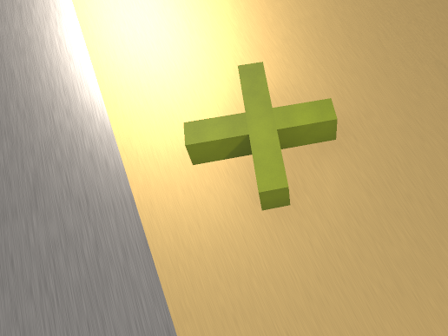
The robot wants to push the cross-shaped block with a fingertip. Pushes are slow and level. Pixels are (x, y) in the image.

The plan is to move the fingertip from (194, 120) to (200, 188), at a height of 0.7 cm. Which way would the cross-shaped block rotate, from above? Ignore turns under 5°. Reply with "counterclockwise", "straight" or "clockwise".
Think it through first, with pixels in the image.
In the image, it goes mostly down.
The center of mass is at (262, 131). Projected to the push's height, it's at (263, 137).
The push's line passes left of the center of mass.
Pushing down, left of the center of mass, turns it counterclockwise.
Answer: counterclockwise
